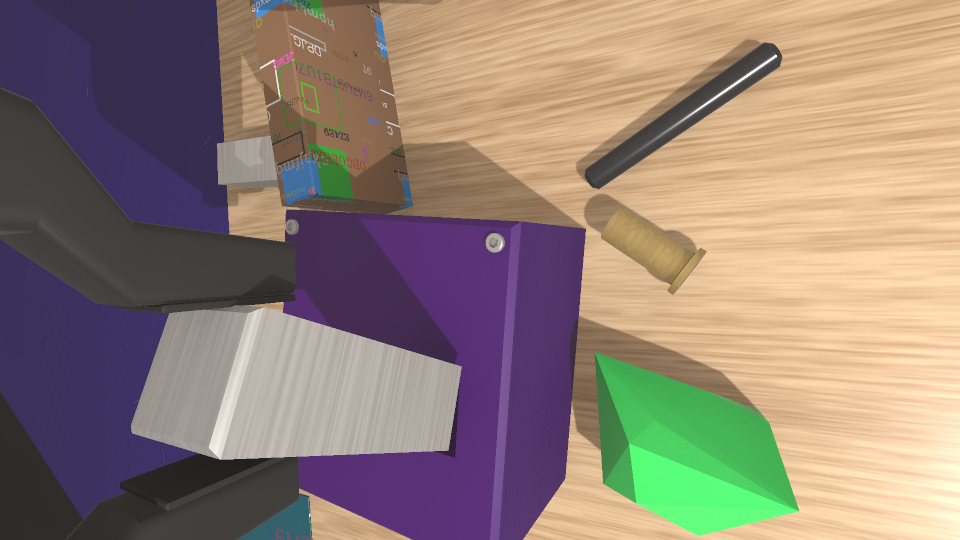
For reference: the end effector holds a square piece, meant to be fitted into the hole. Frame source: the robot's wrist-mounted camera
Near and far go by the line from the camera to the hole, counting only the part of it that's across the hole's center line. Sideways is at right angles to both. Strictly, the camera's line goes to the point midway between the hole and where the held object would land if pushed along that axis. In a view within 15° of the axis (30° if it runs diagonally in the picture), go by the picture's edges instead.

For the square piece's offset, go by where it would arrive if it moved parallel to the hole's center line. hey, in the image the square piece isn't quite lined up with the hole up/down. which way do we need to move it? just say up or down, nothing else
down

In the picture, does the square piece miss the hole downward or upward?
It misses upward in the picture.

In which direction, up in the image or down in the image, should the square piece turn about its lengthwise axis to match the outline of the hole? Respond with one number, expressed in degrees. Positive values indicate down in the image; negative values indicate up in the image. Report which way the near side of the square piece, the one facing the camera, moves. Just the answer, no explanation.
5

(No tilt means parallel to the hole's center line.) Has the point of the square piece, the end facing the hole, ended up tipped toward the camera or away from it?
Away from it

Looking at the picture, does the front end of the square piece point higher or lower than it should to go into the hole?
lower

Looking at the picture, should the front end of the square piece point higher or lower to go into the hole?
higher

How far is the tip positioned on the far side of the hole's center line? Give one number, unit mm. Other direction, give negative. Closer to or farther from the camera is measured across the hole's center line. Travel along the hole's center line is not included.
-6.3
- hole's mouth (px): (424, 410)
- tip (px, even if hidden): (423, 402)
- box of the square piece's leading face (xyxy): [389, 364, 458, 444]
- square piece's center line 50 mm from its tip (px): (260, 380)
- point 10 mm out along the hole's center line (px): (401, 422)
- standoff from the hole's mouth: 6.7 mm
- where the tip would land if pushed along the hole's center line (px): (438, 394)
